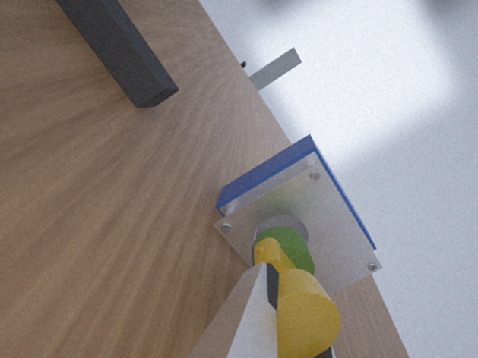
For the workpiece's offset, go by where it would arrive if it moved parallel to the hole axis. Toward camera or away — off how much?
3 mm toward the camera.
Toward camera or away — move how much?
3 mm away from the camera.
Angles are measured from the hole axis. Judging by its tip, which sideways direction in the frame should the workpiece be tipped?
Right
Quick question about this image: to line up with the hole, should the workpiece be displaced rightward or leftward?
It should be displaced rightward.
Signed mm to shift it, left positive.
-2 mm
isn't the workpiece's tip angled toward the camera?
no
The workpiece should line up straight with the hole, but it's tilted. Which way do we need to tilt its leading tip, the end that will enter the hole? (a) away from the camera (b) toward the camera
b
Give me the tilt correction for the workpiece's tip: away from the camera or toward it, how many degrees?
Toward the camera, 4°
